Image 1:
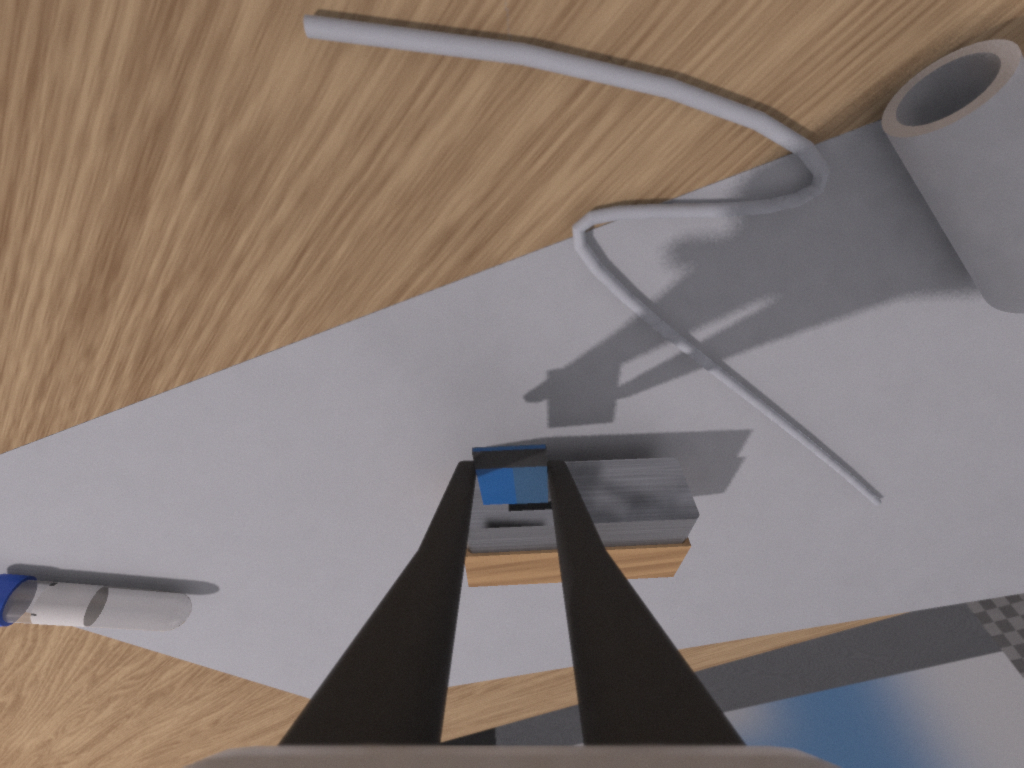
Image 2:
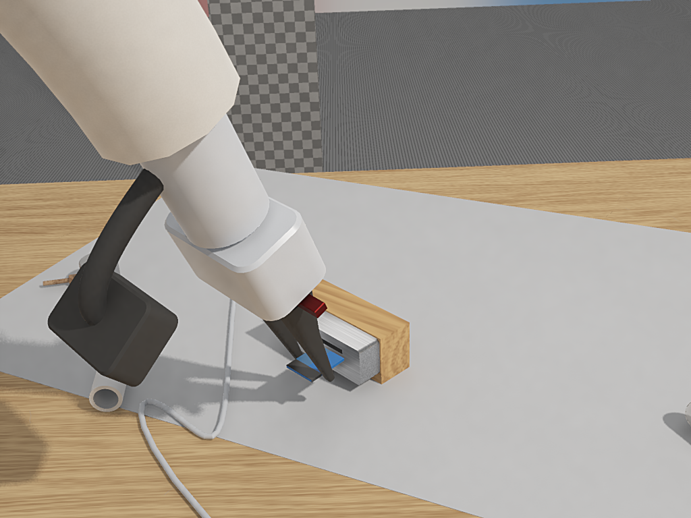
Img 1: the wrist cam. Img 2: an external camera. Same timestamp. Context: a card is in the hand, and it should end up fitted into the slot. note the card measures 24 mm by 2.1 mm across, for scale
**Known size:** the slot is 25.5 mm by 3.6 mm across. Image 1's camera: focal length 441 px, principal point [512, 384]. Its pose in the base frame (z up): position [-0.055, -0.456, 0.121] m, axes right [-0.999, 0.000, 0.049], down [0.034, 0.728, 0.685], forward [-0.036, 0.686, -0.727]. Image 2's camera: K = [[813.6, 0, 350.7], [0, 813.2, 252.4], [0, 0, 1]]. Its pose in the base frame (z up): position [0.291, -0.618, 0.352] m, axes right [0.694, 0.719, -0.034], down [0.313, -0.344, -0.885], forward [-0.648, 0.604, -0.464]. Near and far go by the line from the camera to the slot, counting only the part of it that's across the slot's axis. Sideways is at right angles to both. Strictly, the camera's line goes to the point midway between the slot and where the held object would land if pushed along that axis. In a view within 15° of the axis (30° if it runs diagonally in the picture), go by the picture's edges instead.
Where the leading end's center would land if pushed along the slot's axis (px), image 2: [339, 347]
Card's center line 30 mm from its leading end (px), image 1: [509, 451]
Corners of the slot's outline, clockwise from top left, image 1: [508, 503], [573, 500], [574, 508], [508, 511]
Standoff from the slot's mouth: 7.6 mm
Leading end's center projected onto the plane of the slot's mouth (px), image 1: [515, 512]
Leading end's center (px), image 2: [331, 352]
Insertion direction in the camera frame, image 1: [0.00, 0.73, 0.69]
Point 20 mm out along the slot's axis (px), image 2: [308, 356]
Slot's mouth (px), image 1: [541, 505]
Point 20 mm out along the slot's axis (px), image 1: [543, 475]

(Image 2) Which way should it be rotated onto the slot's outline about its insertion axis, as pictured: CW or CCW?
CCW

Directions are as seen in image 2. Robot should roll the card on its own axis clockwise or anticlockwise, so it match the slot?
anticlockwise

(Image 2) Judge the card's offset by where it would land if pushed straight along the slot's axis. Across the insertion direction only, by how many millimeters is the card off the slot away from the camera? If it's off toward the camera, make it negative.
-9.1 mm

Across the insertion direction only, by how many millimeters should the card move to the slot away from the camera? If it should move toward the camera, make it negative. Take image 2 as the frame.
+9.1 mm

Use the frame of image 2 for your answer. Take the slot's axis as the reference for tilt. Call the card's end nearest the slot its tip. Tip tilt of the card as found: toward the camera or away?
As found, the tip is tilted 3.2° away from the camera.

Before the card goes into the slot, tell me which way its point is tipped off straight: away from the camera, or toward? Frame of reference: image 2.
Away

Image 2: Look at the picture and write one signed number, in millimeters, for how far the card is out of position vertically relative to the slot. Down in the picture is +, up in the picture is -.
+5.0 mm

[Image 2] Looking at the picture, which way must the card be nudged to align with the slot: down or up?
Up
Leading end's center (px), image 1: [515, 501]
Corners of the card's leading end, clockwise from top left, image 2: [318, 344], [344, 358], [344, 360], [318, 346]
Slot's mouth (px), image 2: [329, 345]

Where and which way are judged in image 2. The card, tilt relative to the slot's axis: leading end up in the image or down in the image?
Up

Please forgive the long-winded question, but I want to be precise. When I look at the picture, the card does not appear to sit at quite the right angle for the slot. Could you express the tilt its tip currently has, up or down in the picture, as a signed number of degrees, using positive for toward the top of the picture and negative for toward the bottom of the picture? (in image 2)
+2.8°
